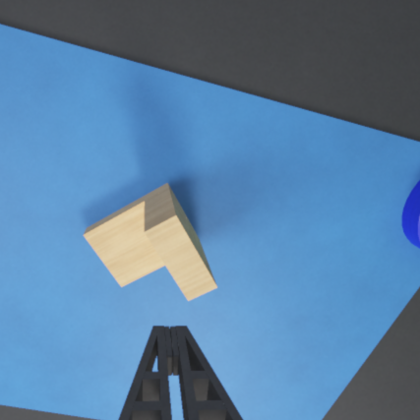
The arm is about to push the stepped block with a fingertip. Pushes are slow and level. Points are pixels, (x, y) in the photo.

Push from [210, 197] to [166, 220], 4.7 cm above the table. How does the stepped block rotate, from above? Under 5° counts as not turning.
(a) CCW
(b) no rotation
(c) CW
a
